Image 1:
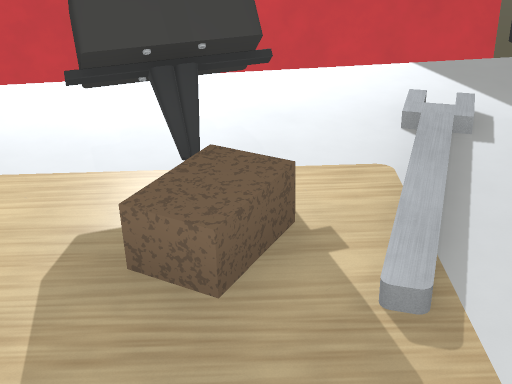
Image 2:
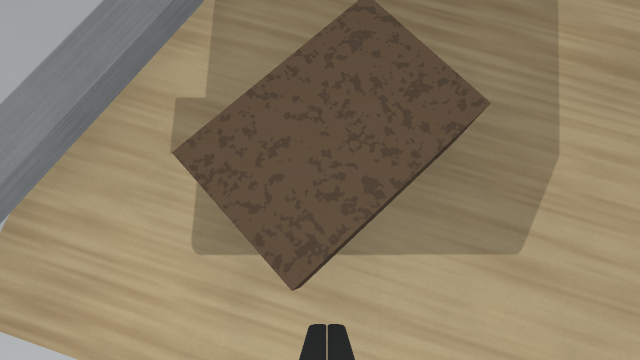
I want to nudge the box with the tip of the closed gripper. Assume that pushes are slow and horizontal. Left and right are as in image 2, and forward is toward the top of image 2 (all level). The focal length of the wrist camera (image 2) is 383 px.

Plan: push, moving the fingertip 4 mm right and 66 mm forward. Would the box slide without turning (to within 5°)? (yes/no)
no
